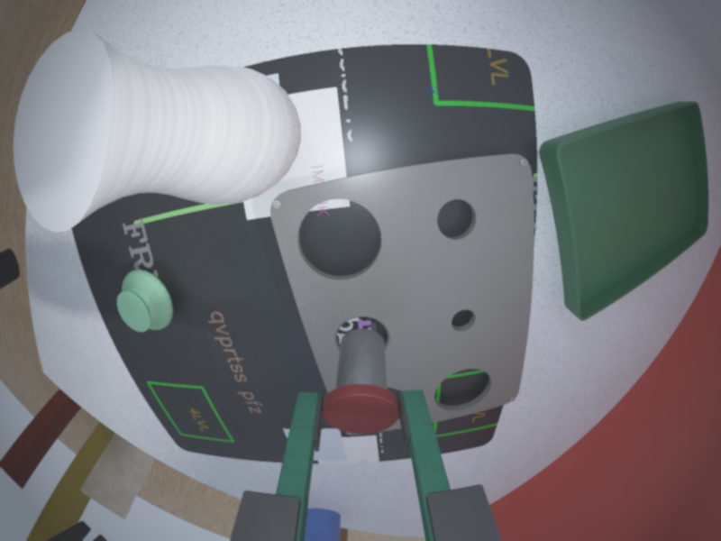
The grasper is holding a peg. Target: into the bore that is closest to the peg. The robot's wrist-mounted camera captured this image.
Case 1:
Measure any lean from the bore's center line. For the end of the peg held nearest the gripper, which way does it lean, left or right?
left
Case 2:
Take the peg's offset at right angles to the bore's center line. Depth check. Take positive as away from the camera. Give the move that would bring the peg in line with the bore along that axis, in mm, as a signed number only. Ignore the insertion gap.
-1.2
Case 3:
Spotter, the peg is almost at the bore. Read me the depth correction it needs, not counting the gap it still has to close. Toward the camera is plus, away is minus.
+1.2 mm
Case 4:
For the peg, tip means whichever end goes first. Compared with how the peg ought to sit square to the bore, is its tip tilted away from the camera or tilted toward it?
Toward it
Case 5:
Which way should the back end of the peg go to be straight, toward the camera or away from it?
Toward the camera, by 8.4°.
